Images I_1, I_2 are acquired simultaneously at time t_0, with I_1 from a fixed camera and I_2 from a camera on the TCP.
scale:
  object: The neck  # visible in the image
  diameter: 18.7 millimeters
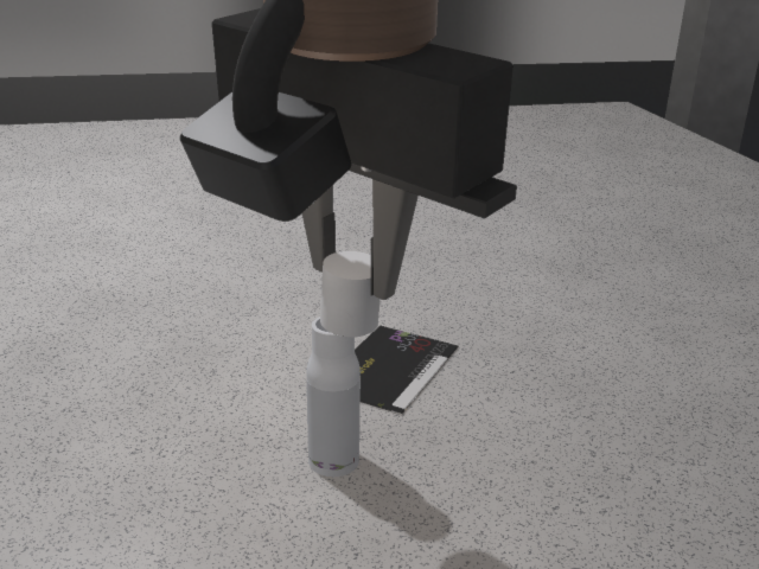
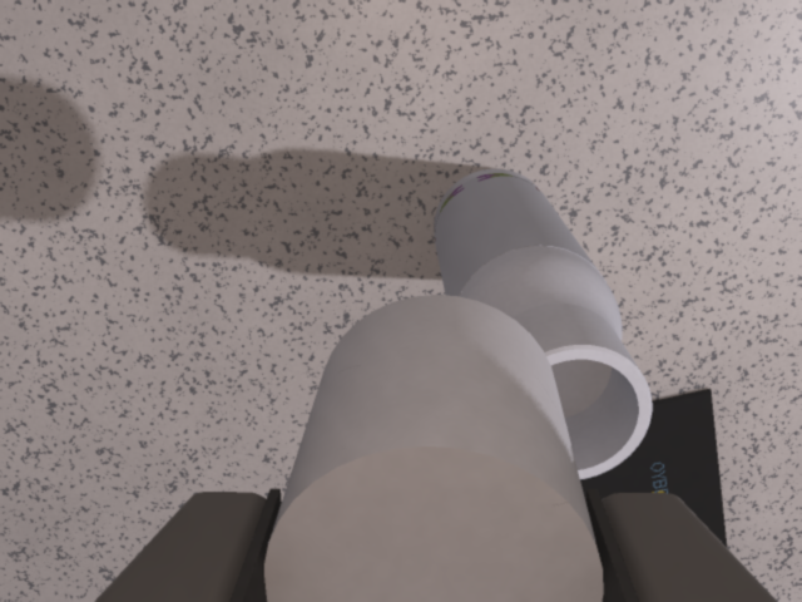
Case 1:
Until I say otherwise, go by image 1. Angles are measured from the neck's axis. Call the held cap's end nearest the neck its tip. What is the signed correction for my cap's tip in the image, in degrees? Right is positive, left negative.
3°

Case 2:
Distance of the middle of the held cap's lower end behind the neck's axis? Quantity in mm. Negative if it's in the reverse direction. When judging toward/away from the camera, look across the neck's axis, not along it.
-17.9

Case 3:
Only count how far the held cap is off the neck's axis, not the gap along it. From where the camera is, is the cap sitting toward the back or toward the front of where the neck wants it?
front

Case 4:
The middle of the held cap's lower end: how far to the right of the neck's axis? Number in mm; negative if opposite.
6.8

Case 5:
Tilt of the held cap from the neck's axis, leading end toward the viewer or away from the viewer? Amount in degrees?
away, 4°

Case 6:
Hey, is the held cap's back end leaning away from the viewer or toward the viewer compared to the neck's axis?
toward
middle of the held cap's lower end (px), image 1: [349, 321]
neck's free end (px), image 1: [333, 323]
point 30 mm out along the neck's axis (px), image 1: [332, 261]
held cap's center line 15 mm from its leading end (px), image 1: [351, 290]
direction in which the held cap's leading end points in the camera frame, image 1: [-0.08, 0.87, 0.49]
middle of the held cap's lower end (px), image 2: [437, 403]
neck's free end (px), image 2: [574, 416]
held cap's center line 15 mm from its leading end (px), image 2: [434, 492]
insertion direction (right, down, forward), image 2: [-0.03, -0.39, 0.92]
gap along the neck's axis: 10.8 mm
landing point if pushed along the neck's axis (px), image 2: [431, 354]
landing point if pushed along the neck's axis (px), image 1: [349, 344]

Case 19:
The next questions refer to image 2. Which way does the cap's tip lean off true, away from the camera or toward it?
Away
